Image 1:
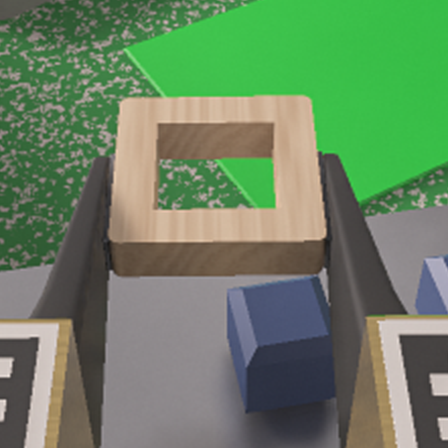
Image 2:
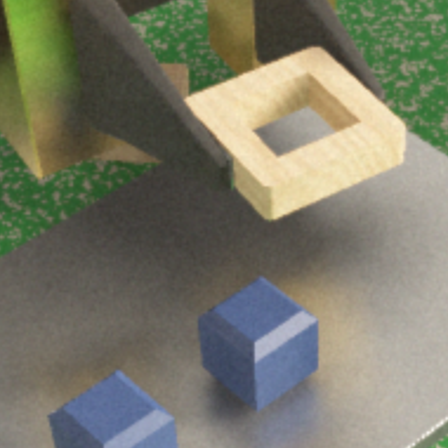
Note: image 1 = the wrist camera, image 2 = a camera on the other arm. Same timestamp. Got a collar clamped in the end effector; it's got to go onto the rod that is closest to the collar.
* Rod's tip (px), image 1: [284, 311]
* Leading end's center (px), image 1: [216, 200]
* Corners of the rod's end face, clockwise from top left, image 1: [242, 289], [309, 278], [328, 334], [257, 346]
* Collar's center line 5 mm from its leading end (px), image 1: [216, 172]
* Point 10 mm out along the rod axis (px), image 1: [287, 268]
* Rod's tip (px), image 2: [257, 310]
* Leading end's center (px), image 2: [294, 148]
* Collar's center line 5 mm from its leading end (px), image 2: [293, 121]
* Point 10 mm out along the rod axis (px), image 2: [255, 265]
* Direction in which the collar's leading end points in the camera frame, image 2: [0.03, 0.62, 0.79]
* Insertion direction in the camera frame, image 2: [0.03, 0.62, 0.79]
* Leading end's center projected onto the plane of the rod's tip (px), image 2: [297, 277]
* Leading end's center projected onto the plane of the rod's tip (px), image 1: [218, 328]
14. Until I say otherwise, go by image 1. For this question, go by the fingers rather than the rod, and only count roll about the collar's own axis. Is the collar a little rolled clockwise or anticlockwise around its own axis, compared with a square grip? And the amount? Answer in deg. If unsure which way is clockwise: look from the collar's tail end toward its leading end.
0°
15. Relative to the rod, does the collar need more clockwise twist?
No.
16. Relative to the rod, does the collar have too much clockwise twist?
Yes.
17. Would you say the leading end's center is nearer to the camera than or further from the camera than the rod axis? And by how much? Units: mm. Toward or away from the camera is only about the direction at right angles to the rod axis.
3.5 mm nearer
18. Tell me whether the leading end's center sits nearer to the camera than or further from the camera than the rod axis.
Nearer
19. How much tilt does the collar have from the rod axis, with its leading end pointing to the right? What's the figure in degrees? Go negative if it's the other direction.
0
